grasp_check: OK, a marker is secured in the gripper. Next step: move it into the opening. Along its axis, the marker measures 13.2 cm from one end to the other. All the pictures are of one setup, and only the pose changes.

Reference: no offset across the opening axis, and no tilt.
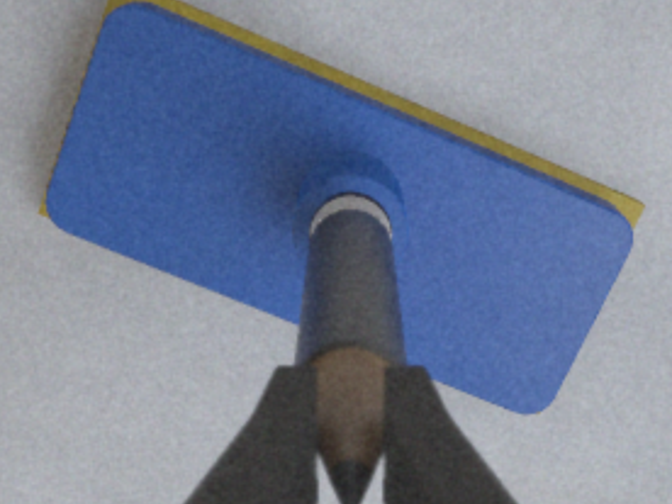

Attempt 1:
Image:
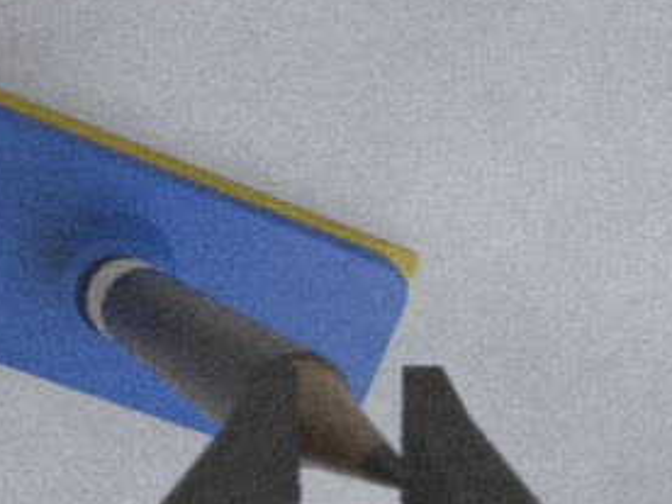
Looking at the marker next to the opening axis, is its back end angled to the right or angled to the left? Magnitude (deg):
16° right
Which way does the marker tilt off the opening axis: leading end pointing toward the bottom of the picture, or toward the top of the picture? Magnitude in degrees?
4° down
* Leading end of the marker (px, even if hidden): (127, 299)
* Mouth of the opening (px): (117, 296)
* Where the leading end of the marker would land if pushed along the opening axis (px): (127, 295)
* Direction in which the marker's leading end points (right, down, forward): [-0.40, -0.26, 0.88]

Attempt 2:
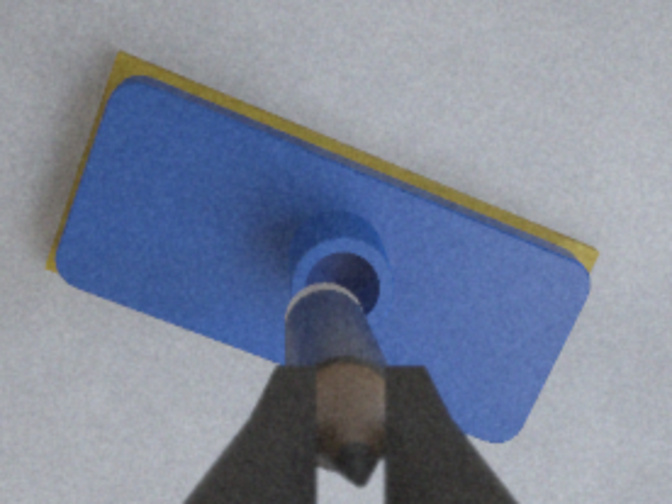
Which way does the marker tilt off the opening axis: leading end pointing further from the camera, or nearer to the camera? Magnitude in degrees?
10° further
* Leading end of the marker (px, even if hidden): (324, 322)
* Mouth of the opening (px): (342, 288)
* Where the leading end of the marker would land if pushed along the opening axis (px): (319, 287)
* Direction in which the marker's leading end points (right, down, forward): [-0.05, -0.23, 0.97]

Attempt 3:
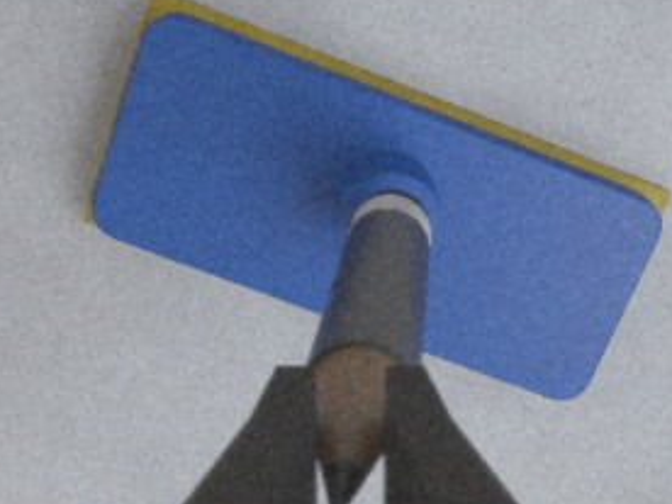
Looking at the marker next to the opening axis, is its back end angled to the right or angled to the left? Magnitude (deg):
4° left
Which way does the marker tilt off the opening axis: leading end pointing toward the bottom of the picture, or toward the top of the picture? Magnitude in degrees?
0°
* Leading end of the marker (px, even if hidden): (390, 234)
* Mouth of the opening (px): (389, 229)
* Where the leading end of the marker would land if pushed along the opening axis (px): (388, 221)
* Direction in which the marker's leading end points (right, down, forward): [0.07, -0.39, 0.92]

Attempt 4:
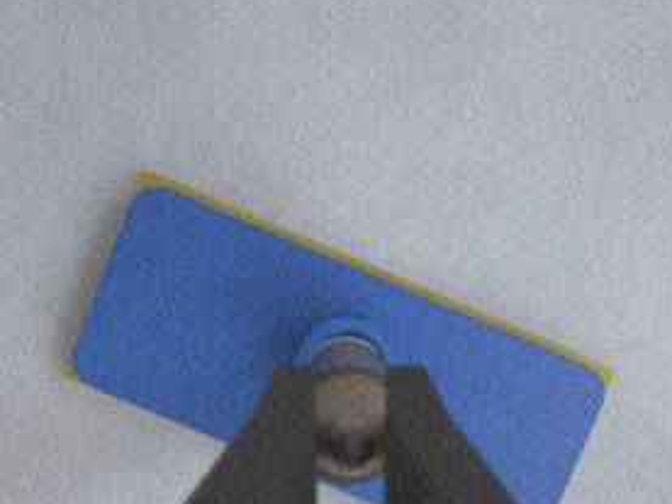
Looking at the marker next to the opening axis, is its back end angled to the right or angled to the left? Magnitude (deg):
0°
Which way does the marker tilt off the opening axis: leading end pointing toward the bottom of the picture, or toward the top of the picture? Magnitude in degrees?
0°
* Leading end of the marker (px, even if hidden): (346, 375)
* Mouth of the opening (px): (347, 368)
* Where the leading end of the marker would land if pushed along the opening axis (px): (346, 367)
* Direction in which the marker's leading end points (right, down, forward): [-0.01, -0.13, 0.99]

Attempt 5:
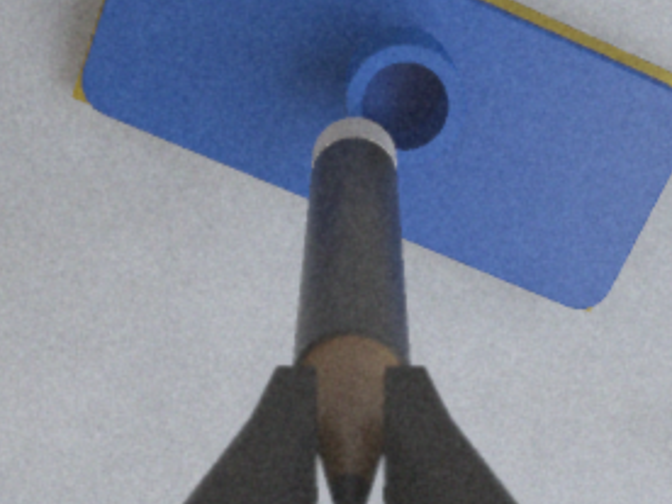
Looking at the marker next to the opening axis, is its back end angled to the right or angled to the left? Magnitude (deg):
0°
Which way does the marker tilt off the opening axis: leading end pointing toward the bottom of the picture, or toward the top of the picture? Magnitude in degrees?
6° up
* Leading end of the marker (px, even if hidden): (354, 157)
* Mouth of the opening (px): (405, 106)
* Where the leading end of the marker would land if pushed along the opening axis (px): (354, 156)
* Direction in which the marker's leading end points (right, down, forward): [0.01, -0.52, 0.85]

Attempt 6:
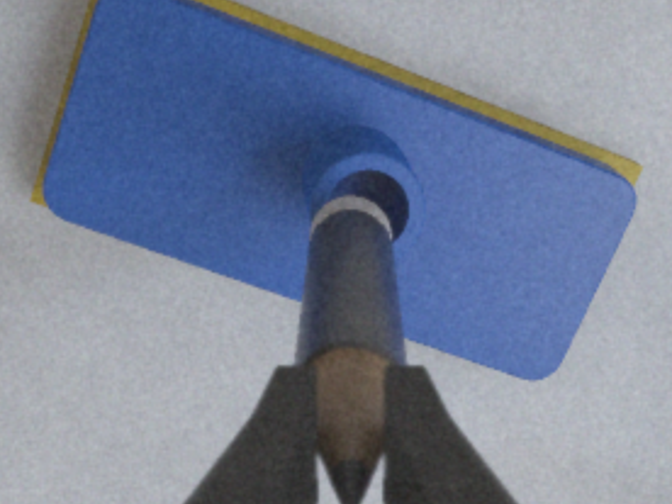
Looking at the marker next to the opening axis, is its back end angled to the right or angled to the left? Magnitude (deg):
4° left
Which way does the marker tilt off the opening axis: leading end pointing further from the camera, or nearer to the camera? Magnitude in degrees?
4° further
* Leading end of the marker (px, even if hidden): (350, 235)
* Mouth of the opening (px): (367, 211)
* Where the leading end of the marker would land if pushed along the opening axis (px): (350, 234)
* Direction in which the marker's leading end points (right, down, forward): [0.00, -0.39, 0.92]
